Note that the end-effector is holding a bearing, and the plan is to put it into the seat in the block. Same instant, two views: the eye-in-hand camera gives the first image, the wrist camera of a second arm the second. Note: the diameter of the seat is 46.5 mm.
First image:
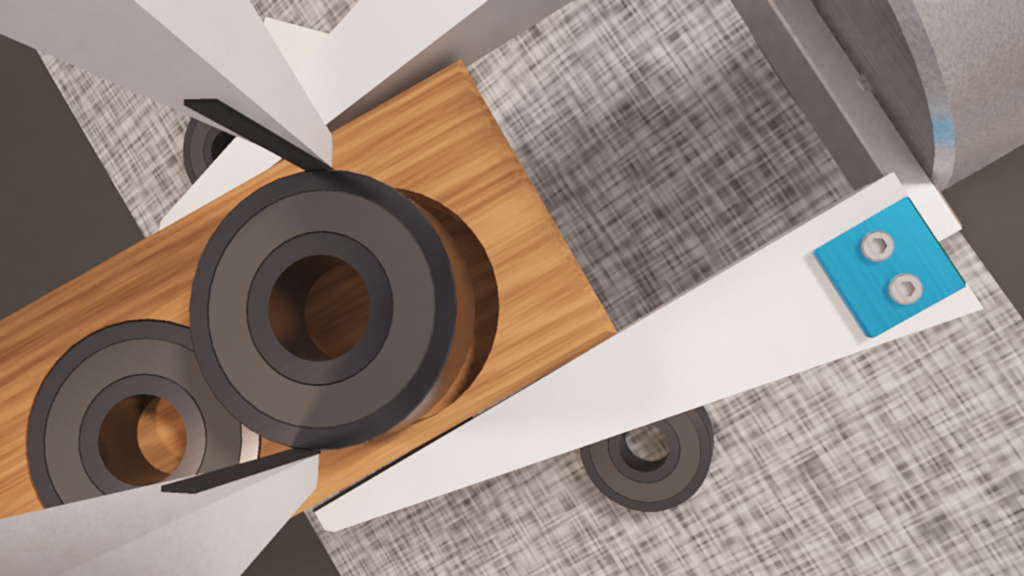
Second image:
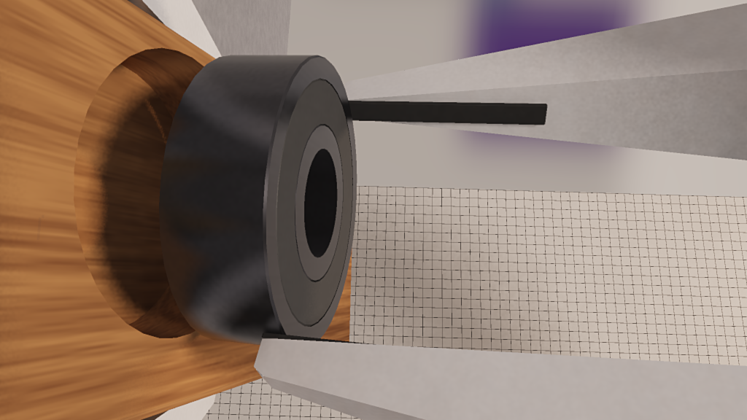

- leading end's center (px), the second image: [238, 198]
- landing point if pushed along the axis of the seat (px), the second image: [196, 199]
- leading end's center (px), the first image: [350, 312]
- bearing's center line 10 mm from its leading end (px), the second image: [295, 201]
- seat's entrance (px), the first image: [377, 307]
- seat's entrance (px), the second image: [184, 194]

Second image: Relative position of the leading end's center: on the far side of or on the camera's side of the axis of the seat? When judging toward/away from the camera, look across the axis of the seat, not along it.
far side

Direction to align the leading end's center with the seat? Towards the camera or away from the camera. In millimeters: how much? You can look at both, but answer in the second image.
towards, 3.3 mm
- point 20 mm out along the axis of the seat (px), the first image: [351, 301]
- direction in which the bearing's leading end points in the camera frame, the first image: [0.16, 0.08, 0.98]

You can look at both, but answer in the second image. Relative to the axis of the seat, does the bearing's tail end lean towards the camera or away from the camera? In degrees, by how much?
away, 4°

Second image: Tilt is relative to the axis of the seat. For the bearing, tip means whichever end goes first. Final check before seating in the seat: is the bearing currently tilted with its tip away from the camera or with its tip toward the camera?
It is tilted with its tip 4° toward the camera.
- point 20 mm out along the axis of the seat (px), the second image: [296, 191]

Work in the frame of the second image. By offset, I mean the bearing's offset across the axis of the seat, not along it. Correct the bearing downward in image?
No

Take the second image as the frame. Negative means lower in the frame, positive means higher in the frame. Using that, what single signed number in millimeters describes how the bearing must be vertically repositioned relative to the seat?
+0.9 mm
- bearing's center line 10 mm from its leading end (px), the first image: [329, 309]

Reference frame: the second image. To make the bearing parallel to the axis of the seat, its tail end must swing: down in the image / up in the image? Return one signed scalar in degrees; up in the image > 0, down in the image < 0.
+4

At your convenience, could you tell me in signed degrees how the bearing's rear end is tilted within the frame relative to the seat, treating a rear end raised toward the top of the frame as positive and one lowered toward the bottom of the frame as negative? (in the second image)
-4°
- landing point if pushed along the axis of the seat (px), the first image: [361, 313]
